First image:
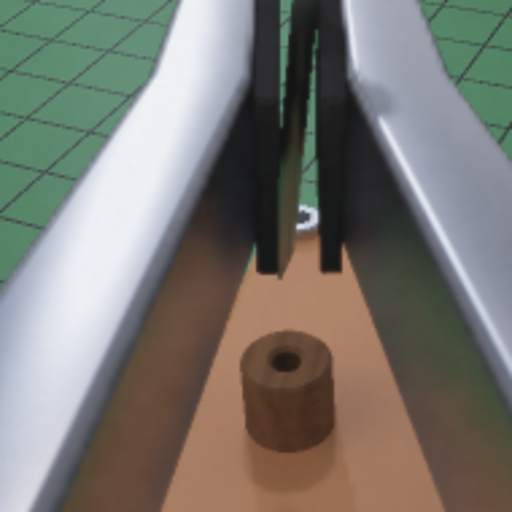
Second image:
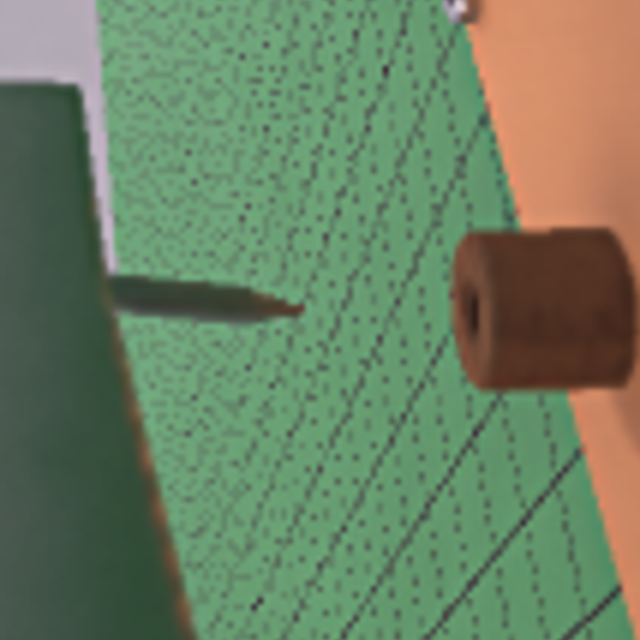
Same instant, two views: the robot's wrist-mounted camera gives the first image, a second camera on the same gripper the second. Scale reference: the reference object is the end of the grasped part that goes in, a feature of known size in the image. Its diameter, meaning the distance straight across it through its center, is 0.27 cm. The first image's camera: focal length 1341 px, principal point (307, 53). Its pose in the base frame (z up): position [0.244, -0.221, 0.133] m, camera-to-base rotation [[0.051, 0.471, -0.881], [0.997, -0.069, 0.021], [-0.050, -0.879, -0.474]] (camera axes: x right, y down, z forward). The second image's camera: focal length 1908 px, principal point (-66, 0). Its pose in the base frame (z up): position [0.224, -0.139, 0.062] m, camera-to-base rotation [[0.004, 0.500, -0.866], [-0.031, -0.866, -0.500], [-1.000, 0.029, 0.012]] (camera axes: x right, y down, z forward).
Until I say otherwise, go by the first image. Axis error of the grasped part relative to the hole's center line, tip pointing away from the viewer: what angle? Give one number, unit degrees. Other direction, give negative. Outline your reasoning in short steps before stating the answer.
If it were straight, the grasped part would be seen about 52° from end-on
It's seen about 54° from end-on
Its back end leans 54 - 52 = 2° away from the viewer, so its tip points toward the viewer
So: -2
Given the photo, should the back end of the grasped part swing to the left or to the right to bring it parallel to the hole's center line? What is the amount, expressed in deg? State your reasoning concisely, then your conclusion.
Tip at (279, 279)
30 mm back along its center line: (301, 40)
If it were straight, that would be at (262, 44)
The difference has a component of 39.6 px to the right
At about 9.76 px/mm, that's 39.6 / 9.76 = 4.1 mm
Its back end leans asin(4.1 / 30) = 8° that way, so its tip points to the left
So: 8 degrees left
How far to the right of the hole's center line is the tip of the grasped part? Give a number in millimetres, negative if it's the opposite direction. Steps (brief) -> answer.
Tip at (279, 279), hole at (286, 358)
Gap along the axis ≈ 11.2 mm
Pushed straight in, it lands at (285, 355)
Its miss has a component of 0.1 px to the left
Scale that way ≈ 8.59 px/mm
Offset = 0.1 / 8.59 = 0.0 mm
So: 0.0
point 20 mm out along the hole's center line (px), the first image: (275, 217)
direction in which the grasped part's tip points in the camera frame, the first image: [-0.08, 0.89, 0.44]
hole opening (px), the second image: (470, 311)
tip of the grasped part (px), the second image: (303, 311)
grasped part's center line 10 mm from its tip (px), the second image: (157, 297)
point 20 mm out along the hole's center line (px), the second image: (173, 319)
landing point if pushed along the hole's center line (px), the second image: (468, 307)
